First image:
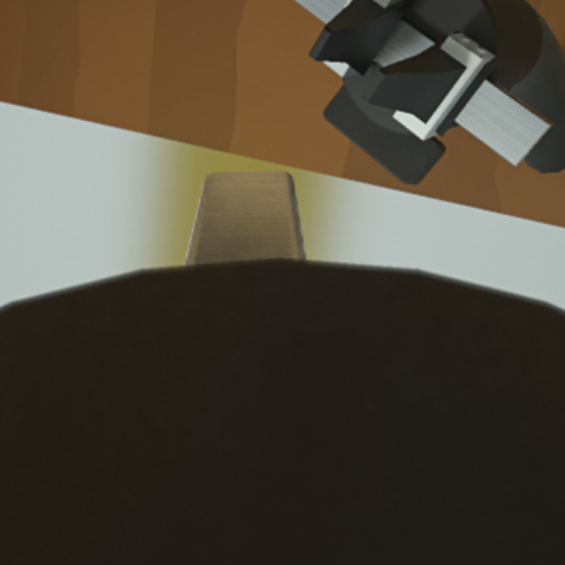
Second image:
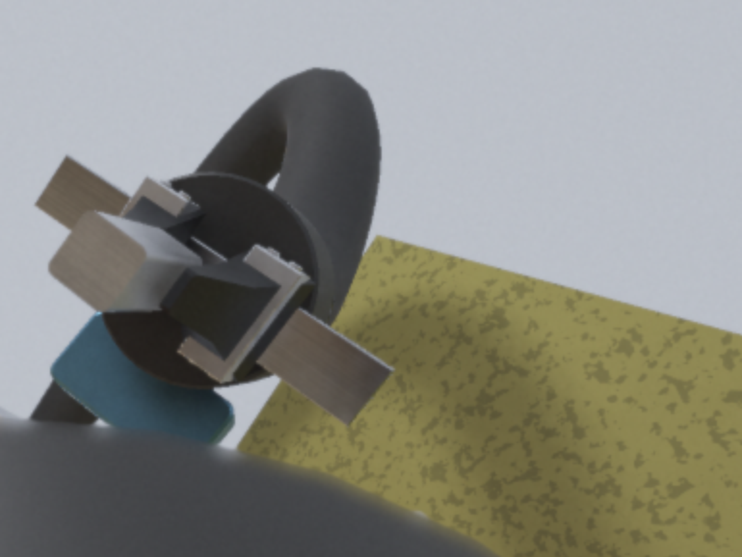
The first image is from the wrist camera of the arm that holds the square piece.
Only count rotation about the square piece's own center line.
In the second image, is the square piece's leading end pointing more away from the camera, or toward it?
toward
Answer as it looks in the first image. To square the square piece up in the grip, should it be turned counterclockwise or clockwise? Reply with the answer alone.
clockwise
